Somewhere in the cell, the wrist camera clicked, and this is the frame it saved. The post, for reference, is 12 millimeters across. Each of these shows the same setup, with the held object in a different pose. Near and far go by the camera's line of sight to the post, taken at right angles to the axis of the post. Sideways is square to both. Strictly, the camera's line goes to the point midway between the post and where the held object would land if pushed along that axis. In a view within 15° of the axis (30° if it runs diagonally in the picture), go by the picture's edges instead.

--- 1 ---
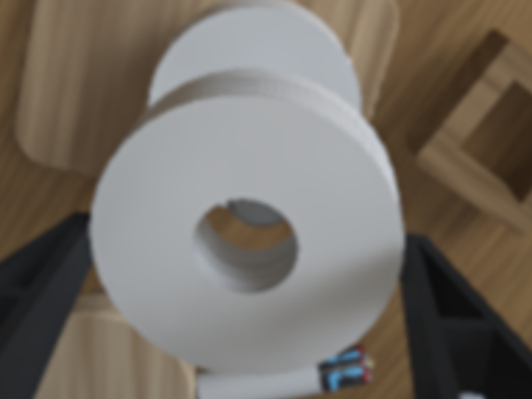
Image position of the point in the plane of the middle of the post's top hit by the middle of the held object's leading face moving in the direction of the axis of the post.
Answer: [252, 197]
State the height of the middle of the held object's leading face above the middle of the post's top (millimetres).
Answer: 3.6 mm

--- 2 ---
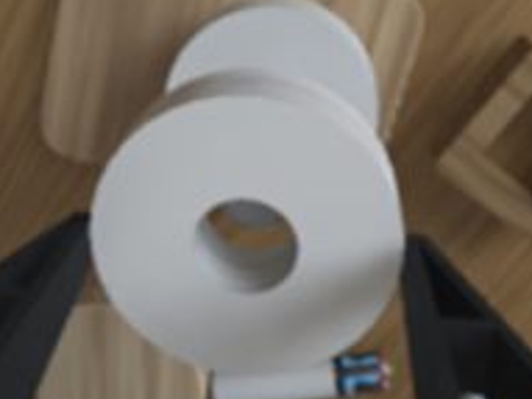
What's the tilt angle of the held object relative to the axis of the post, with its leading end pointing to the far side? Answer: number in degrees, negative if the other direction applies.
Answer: 0
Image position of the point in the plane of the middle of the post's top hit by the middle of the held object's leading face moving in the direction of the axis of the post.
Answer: [254, 199]
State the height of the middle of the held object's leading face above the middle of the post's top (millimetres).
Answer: 2.7 mm

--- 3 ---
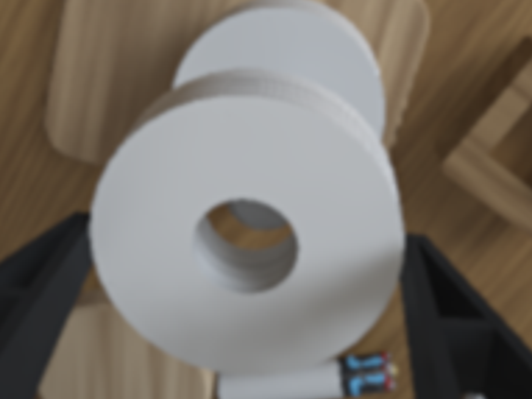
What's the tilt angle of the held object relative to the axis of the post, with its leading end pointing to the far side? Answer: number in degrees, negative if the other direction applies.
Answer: 0
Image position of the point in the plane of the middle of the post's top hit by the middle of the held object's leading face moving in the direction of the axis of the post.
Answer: [253, 200]
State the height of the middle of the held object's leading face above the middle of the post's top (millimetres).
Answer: 2.4 mm

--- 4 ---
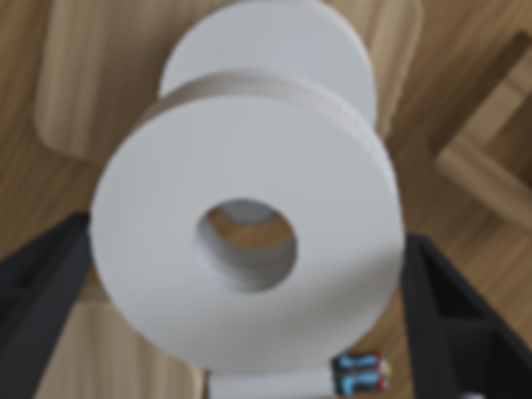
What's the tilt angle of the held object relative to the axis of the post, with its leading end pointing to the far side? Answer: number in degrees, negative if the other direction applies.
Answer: 0
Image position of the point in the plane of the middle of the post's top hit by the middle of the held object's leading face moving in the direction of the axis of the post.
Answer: [253, 205]
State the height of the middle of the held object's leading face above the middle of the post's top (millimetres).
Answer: 0.4 mm

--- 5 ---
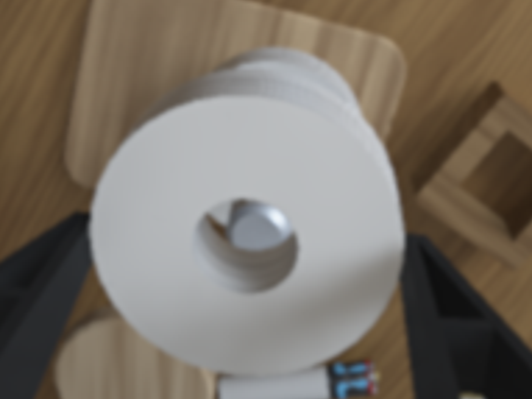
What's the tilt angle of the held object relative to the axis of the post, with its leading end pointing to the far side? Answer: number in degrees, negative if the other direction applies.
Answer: 0
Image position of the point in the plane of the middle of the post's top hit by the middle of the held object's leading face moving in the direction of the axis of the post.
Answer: [262, 154]
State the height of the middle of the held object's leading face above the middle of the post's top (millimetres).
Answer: 22.0 mm

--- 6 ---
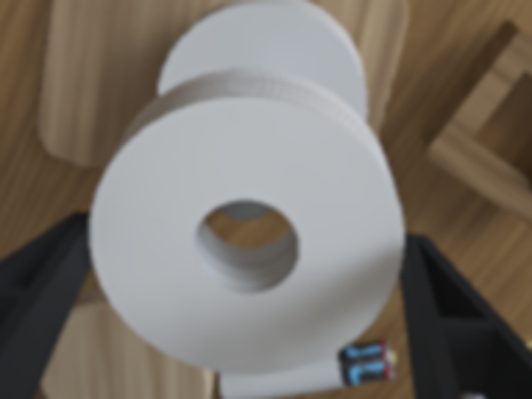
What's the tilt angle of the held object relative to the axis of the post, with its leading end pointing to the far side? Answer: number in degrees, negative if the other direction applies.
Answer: 0
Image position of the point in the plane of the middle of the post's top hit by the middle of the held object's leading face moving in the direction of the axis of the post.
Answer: [252, 190]
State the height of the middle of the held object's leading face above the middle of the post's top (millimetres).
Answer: 5.7 mm

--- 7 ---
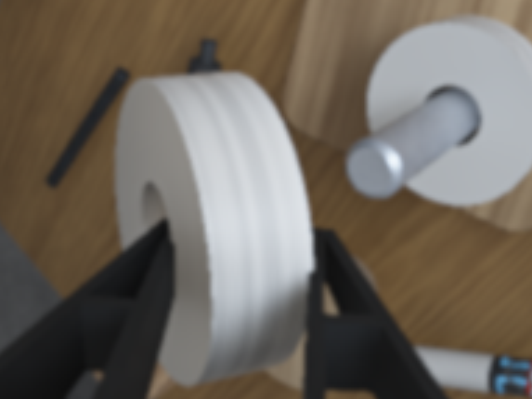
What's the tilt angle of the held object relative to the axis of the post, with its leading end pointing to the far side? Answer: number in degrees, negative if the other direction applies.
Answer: -25
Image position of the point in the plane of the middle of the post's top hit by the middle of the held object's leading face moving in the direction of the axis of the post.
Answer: [366, 146]
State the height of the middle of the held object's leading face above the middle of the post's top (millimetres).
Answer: 40.6 mm

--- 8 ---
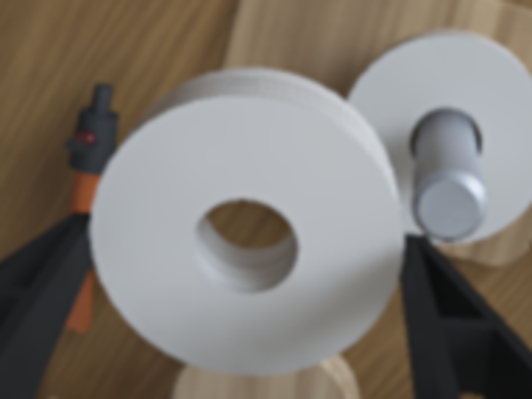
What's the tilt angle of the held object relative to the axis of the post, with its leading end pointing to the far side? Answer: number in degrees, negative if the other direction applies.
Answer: -4
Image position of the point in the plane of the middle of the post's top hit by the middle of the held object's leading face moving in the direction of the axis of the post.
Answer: [257, 199]
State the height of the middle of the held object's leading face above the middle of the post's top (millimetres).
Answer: 3.9 mm
